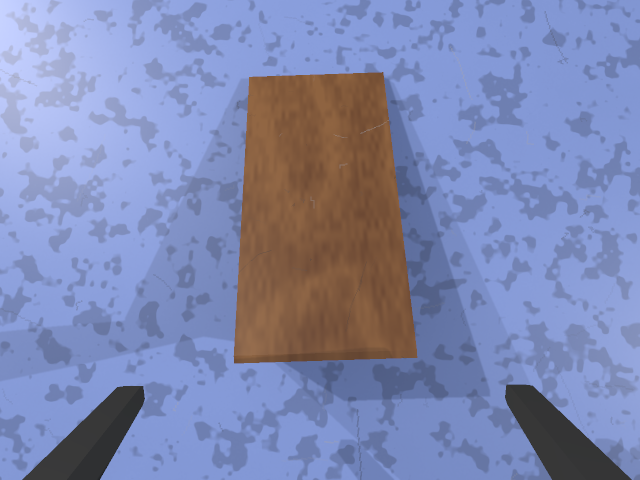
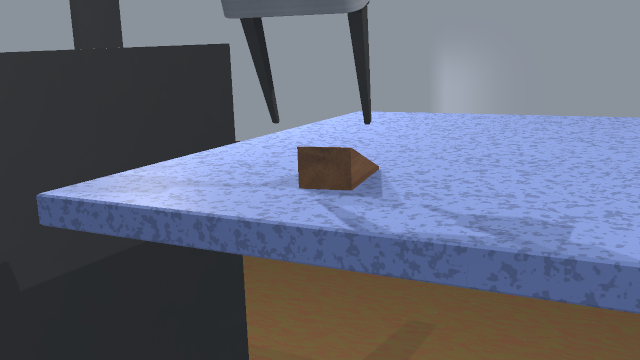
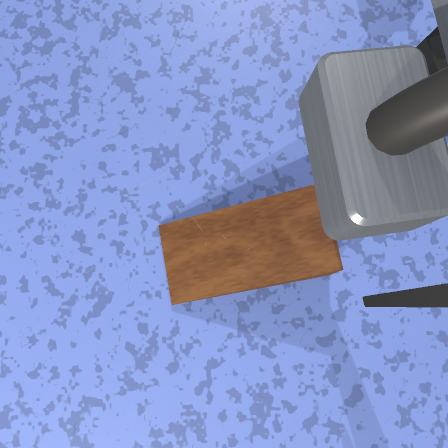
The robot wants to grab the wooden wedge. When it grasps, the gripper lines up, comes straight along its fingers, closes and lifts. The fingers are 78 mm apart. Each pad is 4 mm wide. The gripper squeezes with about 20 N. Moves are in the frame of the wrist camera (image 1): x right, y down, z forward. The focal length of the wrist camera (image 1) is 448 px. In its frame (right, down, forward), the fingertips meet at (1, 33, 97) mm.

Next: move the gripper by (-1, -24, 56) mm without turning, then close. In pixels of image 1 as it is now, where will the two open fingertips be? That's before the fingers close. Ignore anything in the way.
(204, 265) and (433, 263)

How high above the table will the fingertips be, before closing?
6 mm

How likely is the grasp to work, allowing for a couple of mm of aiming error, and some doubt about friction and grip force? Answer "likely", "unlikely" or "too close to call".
likely

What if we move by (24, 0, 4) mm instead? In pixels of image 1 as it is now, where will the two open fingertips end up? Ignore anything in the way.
(258, 386) and (607, 385)

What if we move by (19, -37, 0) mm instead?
(231, 219) and (593, 217)
